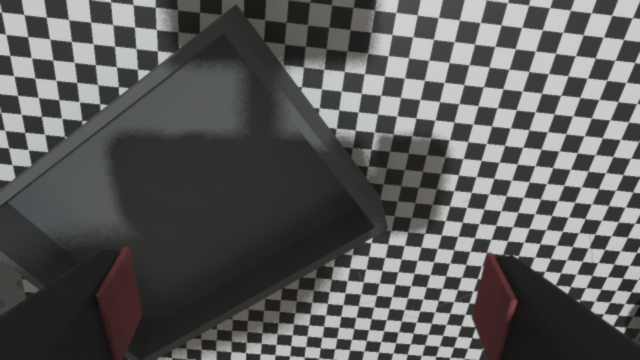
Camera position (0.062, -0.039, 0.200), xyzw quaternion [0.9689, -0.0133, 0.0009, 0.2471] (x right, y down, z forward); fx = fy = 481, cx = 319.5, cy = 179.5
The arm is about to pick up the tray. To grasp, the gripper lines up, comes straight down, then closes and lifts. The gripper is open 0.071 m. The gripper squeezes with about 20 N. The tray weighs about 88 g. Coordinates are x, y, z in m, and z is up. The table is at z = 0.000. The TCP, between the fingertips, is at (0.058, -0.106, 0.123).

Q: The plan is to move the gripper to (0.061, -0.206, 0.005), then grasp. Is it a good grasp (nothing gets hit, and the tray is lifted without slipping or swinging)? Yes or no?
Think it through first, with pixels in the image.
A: Open fingertips: (255, 281) and (391, 283)
Their height above the table: 0.005 m
Way in: a finger hits the tray at (249, 299).
Answer: No
